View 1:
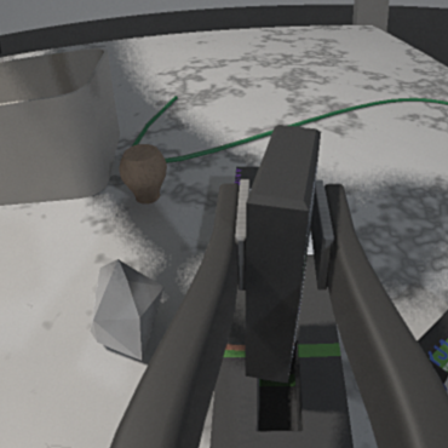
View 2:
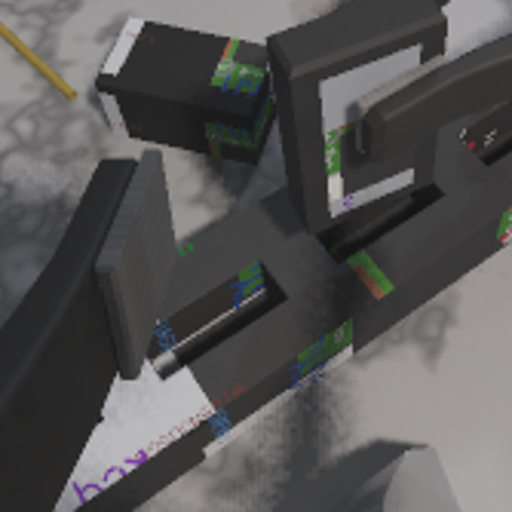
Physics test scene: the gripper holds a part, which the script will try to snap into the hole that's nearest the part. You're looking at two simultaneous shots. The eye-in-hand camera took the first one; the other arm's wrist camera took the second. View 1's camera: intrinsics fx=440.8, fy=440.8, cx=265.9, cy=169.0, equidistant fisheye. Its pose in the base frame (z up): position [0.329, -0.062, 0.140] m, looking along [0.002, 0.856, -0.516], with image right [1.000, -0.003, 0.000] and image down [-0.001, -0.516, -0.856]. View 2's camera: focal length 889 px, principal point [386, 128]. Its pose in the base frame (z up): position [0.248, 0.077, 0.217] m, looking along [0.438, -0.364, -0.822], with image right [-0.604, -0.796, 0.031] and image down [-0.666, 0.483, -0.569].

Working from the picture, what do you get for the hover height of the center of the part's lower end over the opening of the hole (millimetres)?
15.8 mm
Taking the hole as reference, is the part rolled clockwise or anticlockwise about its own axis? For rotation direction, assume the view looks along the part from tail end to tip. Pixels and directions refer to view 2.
Clockwise
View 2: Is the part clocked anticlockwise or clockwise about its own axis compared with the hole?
Clockwise
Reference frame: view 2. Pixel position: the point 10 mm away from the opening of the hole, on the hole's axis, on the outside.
[378, 190]
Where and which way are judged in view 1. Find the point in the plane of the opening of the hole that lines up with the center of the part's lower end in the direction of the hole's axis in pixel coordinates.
[275, 366]
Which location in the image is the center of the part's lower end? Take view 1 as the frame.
[275, 336]
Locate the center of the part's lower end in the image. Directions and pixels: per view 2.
[361, 193]
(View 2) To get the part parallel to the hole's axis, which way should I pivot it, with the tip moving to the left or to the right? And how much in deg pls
Left, 1°
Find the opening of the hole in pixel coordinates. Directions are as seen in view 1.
[279, 382]
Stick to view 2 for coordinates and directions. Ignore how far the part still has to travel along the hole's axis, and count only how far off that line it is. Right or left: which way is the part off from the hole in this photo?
It's off to the left.
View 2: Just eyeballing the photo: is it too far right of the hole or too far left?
It's too far left.
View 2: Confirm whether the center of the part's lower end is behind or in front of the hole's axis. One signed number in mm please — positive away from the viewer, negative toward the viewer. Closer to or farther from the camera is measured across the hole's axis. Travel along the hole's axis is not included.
-4.5
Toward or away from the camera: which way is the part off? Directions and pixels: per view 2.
Toward the camera
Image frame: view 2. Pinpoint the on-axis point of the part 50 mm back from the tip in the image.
[358, 49]
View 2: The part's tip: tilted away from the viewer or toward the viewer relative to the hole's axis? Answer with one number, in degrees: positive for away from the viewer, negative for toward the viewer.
-1
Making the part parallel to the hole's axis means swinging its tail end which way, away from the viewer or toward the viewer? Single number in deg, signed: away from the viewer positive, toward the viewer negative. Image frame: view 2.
-1
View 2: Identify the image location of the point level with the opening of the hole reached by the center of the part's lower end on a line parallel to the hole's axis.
[361, 226]
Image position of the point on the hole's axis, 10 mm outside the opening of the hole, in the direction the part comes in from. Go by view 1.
[279, 364]
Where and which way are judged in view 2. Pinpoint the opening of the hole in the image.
[377, 210]
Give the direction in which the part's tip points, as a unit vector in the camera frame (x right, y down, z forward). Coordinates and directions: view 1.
[-0.03, 0.86, 0.51]
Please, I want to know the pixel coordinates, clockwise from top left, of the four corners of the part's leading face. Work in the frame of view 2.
[296, 203], [408, 156], [425, 183], [312, 232]
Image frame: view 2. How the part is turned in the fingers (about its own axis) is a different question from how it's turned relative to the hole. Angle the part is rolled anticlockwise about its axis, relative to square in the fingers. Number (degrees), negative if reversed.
-10
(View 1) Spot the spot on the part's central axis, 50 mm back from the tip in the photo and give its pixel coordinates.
[287, 186]
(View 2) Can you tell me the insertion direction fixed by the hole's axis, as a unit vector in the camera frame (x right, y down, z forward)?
[-0.03, 0.57, 0.82]
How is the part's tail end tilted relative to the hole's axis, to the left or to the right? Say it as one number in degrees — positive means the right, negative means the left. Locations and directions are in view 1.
2
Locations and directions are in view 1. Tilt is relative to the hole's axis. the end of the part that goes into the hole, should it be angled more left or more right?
right
